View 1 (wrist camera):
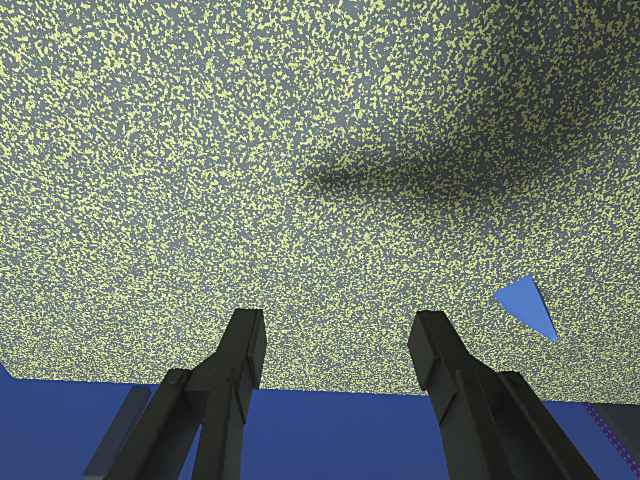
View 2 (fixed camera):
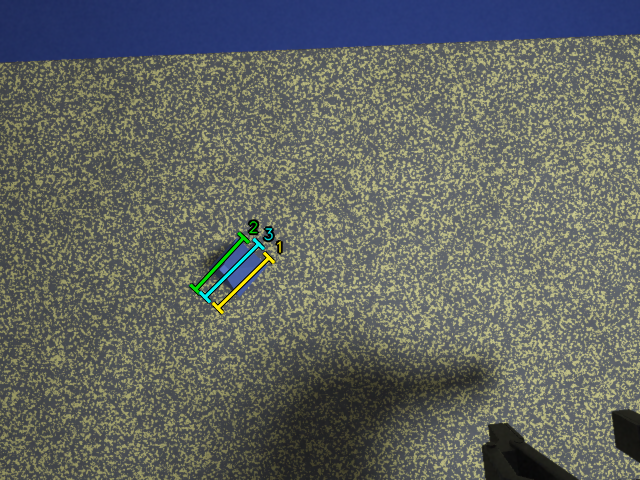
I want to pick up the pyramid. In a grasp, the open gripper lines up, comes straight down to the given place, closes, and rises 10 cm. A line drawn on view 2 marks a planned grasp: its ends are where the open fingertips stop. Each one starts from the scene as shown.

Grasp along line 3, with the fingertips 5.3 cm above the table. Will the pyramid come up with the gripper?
Yes

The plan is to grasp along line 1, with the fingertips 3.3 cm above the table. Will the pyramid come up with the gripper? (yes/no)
yes
